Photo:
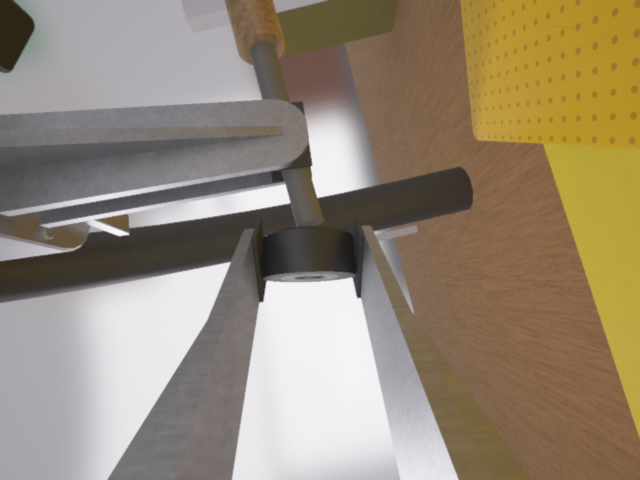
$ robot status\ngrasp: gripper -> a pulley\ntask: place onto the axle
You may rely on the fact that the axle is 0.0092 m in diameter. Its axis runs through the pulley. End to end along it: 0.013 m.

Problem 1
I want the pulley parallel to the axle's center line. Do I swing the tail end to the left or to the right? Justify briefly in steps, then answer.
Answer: Leading end at [308, 237]
10 mm back along its center line: [309, 267]
If it were straight, that would be at [316, 266]
The difference has a component of 7.1 px to the left
At about 3.13 px/mm, that's 7.1 / 3.13 = 2.3 mm
Its tail end leans asin(2.3 / 10) = 13° that way, so its leading end points to the right
Answer: Right

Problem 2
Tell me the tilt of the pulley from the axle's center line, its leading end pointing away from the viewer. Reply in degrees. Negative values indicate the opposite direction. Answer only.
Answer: 3

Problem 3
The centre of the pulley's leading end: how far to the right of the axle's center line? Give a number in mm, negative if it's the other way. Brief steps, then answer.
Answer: Leading end at [308, 237], axle at [310, 224]
Gap along the axis ≈ 4.0 mm
Pushed straight on, it lands at [305, 225]
Its miss has a component of 5.3 px to the left
Scale that way ≈ 3.06 px/mm
Offset = 5.3 / 3.06 = 1.7 mm
Answer: -1.7

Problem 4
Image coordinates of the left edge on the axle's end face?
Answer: [296, 227]

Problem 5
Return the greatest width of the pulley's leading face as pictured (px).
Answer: 90

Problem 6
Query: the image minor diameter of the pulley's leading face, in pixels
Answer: 21

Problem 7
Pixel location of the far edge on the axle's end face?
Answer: [311, 227]

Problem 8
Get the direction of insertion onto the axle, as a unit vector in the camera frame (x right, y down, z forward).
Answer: [-0.27, -0.95, 0.16]

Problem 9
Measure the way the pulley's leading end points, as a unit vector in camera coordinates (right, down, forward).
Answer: [-0.05, -0.98, 0.22]

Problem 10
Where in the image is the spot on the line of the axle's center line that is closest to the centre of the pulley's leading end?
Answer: [313, 235]

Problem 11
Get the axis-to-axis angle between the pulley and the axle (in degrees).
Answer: 13
